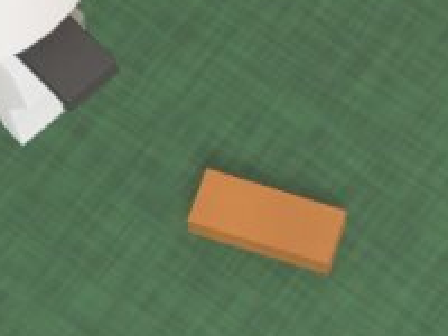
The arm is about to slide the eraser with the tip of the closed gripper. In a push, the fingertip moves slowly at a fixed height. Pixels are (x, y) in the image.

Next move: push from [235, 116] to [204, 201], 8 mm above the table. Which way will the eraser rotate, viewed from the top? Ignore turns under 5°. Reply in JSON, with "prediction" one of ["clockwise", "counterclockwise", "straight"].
{"prediction": "counterclockwise"}
